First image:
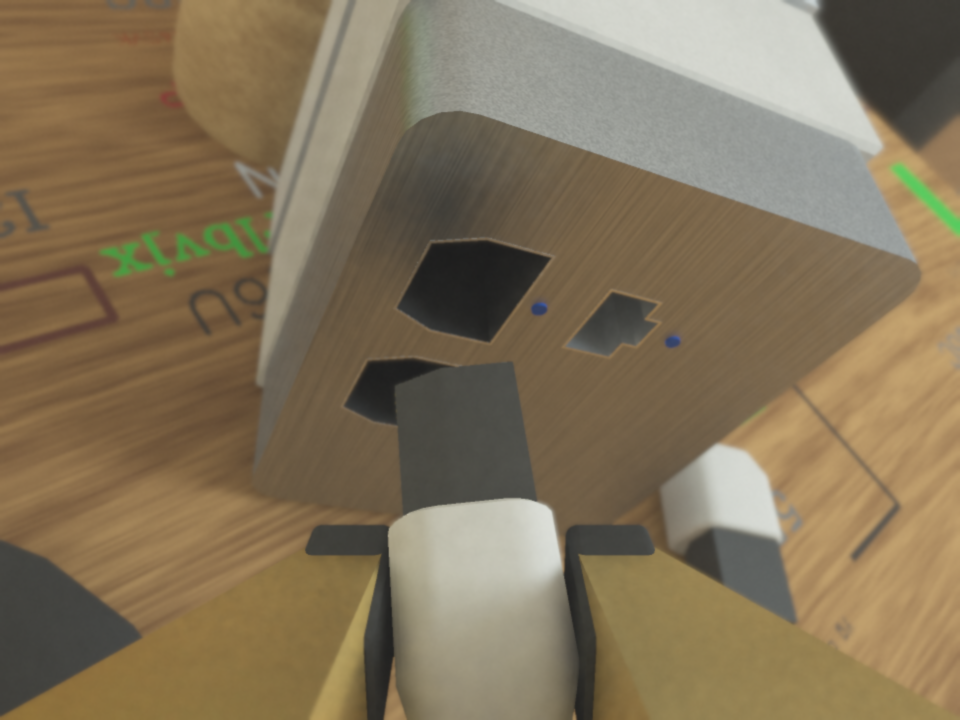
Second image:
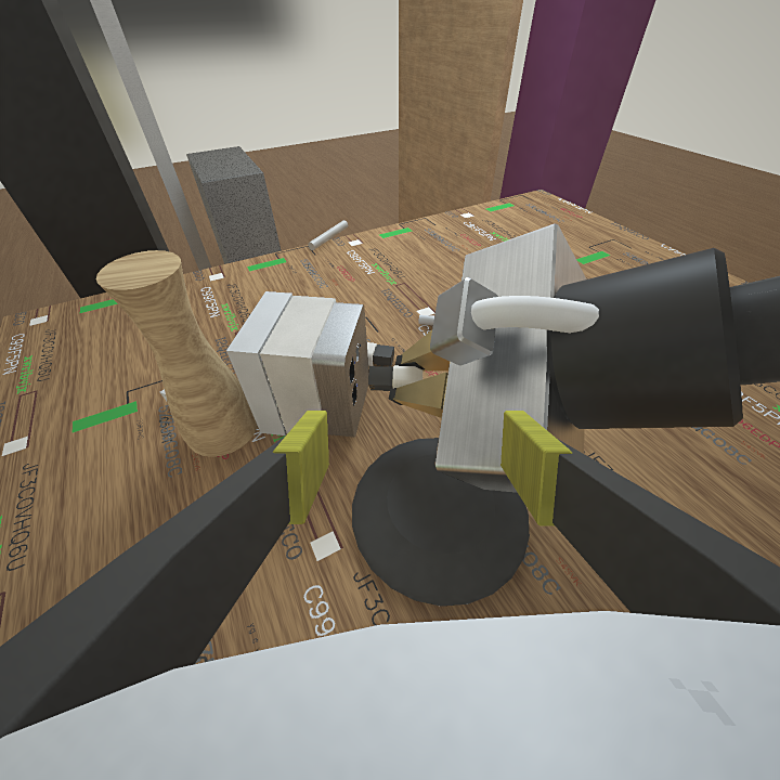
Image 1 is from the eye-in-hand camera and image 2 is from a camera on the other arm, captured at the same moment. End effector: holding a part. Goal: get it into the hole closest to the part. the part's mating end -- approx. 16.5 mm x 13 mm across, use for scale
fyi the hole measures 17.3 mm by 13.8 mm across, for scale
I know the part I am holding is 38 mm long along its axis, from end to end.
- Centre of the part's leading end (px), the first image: (455, 407)
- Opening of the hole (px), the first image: (467, 290)
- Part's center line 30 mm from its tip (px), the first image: (486, 675)
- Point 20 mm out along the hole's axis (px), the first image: (476, 435)
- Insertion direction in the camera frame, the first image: [-0.06, -0.81, 0.58]
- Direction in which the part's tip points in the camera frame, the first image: [-0.12, -0.80, 0.59]
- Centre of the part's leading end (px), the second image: (370, 379)
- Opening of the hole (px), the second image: (351, 371)
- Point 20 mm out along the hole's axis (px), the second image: (379, 374)
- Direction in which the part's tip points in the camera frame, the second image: [-0.99, -0.03, 0.10]
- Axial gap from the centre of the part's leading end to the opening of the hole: 13 mm
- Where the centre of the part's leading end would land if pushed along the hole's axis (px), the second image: (352, 377)
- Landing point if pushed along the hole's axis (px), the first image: (451, 321)
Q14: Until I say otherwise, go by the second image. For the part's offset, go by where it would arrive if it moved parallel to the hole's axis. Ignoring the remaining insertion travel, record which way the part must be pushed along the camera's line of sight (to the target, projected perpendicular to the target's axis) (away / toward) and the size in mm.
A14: Toward, 5 mm
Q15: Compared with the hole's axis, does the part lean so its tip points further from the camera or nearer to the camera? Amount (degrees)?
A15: Nearer, 0.6 degrees
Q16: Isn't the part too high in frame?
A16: No
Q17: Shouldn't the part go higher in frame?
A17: Yes
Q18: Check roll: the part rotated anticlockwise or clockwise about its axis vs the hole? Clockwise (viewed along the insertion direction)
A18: Anticlockwise
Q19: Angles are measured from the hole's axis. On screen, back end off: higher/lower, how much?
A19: Higher, 3.4°
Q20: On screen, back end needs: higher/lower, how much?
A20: Lower, 3.4°
